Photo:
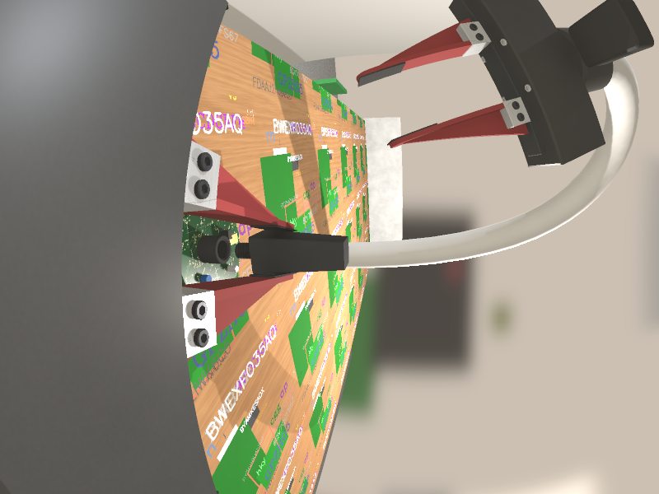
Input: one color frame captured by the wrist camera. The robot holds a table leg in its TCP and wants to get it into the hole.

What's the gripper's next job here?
It's lined up and straight, so guide it straight in.
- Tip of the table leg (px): (238, 250)
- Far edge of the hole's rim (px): (229, 249)
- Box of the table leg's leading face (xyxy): [234, 242, 242, 258]
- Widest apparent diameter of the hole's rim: 18 px
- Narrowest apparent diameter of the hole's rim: 10 px
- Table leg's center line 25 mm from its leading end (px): (276, 251)
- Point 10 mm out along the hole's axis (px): (237, 250)
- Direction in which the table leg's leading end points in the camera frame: [-0.97, -0.02, 0.22]
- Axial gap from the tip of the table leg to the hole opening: 1.13 cm
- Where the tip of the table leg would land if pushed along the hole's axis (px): (223, 250)
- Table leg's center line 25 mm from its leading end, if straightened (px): (276, 251)
